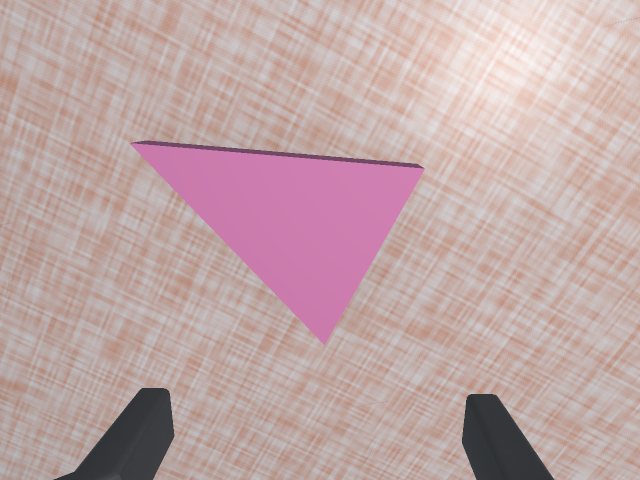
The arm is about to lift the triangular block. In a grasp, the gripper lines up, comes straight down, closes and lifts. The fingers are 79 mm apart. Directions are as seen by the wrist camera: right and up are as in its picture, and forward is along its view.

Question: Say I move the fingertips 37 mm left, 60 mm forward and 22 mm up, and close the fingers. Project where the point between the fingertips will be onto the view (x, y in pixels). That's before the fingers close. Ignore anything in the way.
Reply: (227, 303)

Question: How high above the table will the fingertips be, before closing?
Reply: 7 mm

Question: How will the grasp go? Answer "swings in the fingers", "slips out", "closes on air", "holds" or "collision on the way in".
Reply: collision on the way in
